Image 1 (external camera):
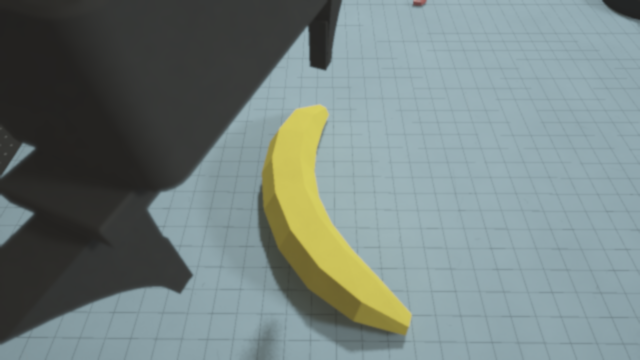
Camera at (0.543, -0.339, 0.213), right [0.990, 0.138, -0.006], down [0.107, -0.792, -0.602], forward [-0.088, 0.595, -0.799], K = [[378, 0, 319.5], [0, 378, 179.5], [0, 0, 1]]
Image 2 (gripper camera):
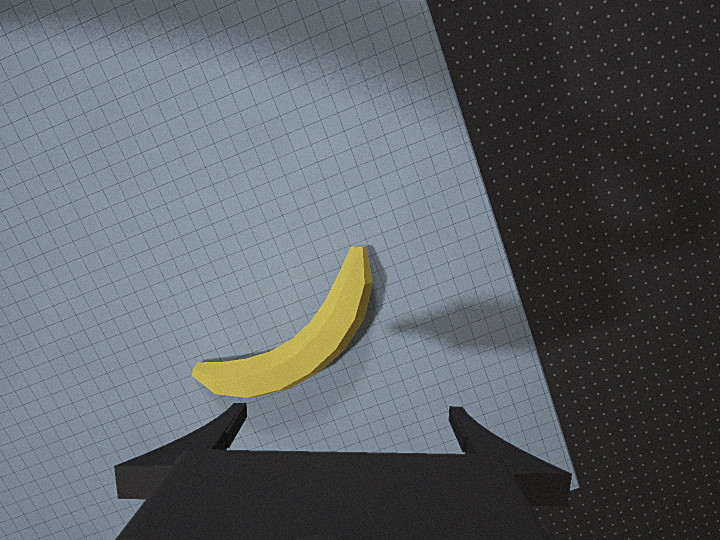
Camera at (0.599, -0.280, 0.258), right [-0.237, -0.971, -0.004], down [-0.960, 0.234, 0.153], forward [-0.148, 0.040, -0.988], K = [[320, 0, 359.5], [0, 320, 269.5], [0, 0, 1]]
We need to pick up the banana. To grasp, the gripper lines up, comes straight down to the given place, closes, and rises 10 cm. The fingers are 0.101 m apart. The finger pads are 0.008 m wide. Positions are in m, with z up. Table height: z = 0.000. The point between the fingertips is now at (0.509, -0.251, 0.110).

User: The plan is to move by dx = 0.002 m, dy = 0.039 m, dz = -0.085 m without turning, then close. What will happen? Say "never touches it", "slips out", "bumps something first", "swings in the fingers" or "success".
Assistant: slips out
